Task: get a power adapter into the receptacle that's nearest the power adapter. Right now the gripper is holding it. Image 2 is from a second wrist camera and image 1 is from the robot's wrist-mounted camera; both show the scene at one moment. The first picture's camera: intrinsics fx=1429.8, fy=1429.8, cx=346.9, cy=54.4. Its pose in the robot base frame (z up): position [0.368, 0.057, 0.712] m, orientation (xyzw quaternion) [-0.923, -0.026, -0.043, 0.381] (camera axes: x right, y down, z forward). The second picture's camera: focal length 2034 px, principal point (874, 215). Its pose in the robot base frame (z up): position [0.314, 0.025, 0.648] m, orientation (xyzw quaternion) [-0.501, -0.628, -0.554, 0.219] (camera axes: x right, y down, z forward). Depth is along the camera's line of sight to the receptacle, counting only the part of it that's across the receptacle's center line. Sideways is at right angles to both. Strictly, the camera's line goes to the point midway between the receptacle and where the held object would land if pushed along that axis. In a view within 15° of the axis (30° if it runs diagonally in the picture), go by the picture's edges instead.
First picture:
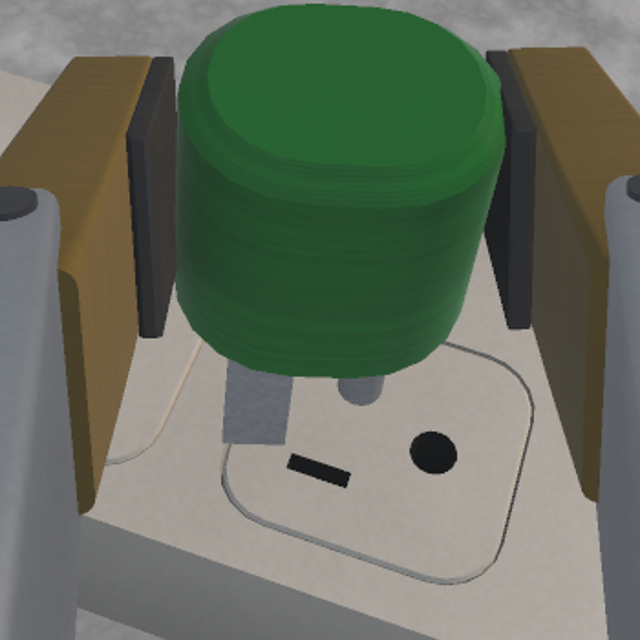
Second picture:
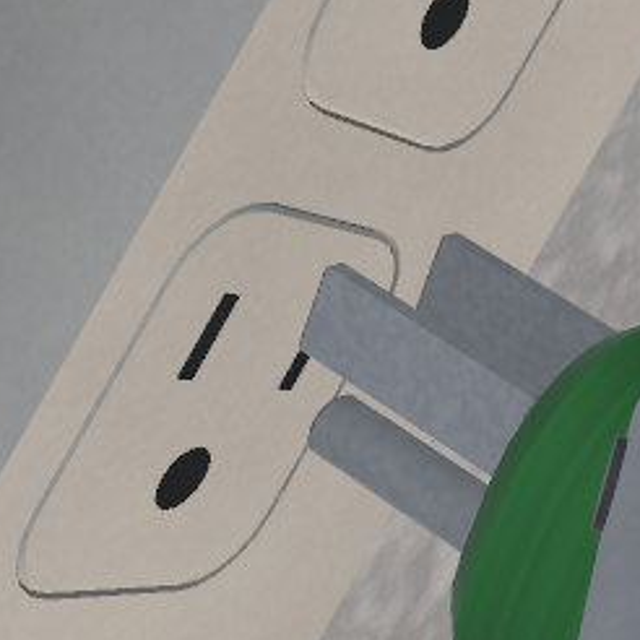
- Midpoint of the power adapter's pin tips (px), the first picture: (303, 386)
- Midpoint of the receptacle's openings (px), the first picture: (381, 435)
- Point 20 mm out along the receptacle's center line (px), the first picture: (405, 331)
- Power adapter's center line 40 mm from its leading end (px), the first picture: (340, 133)
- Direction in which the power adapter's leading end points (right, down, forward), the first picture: [-0.10, 0.70, 0.71]
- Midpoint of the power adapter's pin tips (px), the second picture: (353, 349)
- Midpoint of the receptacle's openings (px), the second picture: (223, 406)
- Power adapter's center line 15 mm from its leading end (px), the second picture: (523, 460)
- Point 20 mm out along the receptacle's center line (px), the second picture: (440, 554)
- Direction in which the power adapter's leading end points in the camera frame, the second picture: [-0.83, -0.48, 0.29]
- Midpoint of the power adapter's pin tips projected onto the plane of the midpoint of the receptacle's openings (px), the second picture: (270, 294)
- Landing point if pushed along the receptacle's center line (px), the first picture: (298, 424)
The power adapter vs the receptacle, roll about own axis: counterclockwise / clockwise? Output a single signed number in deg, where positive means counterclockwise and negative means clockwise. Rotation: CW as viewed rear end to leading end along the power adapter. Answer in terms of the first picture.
19
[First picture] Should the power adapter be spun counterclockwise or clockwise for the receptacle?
Clockwise
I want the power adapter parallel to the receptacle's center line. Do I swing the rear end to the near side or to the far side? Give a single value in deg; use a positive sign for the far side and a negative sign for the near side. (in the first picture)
0
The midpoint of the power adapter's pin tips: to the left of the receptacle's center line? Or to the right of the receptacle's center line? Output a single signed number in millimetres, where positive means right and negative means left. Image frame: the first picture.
-9.1
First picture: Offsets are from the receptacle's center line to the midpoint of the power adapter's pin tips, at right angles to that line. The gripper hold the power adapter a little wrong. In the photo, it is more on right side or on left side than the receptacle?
Left side
